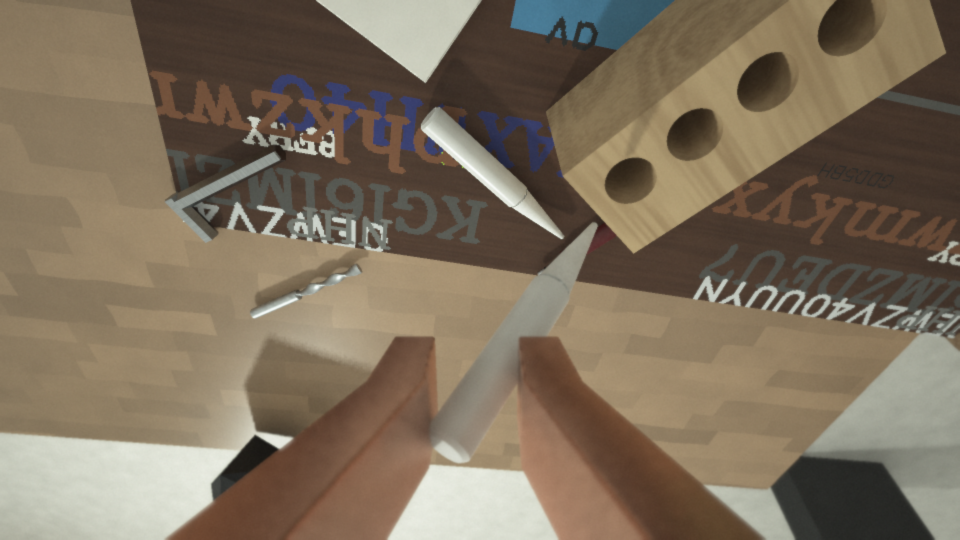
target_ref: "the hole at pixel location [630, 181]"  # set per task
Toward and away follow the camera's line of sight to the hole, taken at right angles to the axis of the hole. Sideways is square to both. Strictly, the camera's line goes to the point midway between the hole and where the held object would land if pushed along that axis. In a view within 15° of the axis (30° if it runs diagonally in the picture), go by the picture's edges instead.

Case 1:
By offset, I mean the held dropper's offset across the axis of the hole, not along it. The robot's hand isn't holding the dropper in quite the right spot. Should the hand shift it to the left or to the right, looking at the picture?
It should shift it to the right.
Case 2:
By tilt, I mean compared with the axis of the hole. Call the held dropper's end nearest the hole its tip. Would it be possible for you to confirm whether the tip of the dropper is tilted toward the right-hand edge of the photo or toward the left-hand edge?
It is tilted toward the right-hand edge.
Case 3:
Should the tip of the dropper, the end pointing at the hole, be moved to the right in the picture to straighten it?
No
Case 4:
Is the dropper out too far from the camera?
Yes
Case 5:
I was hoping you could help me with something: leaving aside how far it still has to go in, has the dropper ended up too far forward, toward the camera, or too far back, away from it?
back
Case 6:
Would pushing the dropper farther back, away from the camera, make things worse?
Yes
